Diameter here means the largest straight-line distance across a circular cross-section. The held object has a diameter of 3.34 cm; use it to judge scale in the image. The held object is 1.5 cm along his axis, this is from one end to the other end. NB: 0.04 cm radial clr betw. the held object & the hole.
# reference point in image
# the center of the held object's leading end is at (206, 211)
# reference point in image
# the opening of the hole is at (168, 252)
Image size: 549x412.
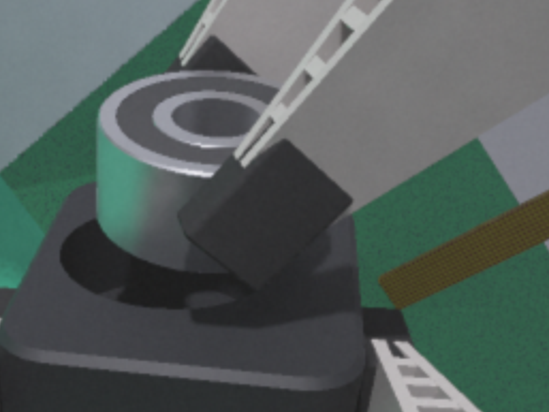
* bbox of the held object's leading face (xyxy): [96, 159, 316, 273]
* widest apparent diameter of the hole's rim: 219 px
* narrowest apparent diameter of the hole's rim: 103 px
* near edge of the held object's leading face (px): (203, 273)
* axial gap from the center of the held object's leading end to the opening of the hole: 6.7 mm
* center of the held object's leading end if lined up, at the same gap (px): (170, 213)
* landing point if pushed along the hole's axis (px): (203, 250)

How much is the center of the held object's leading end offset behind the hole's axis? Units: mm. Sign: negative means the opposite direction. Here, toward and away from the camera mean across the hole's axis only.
1.1

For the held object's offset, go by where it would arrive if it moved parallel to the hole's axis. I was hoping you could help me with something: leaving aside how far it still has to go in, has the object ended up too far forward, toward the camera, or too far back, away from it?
back

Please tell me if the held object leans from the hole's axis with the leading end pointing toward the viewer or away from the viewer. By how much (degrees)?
away, 5.3°

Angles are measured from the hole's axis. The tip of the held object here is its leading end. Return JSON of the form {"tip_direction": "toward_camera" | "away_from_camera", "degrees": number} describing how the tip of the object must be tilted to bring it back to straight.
{"tip_direction": "toward_camera", "degrees": 5.3}

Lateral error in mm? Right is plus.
5.3 mm

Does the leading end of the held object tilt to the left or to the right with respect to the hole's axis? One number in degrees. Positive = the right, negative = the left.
-1.6

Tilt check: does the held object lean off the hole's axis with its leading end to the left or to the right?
left
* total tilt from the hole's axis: 5.6°
